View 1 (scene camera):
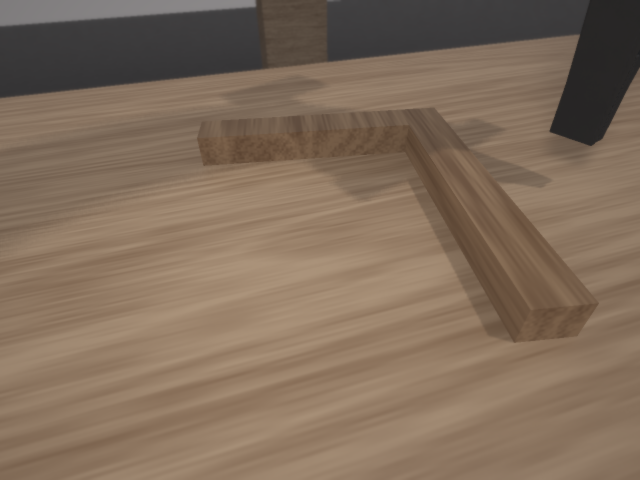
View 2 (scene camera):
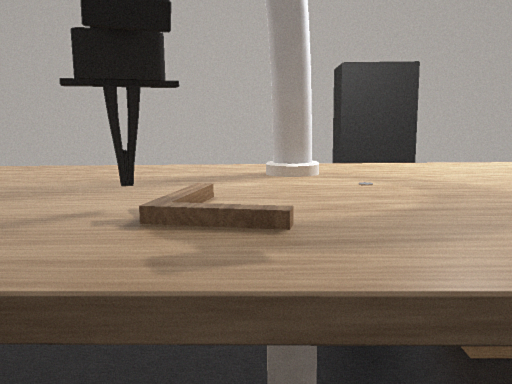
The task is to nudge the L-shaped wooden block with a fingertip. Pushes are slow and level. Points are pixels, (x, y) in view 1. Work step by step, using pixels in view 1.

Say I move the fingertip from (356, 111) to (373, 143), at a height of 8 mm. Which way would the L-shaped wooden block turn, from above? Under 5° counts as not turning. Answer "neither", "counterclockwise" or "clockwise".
Center of mass: (385, 164)
The line of the push goes through the center of mass.
That leaves almost no lever to turn it.
Answer: neither
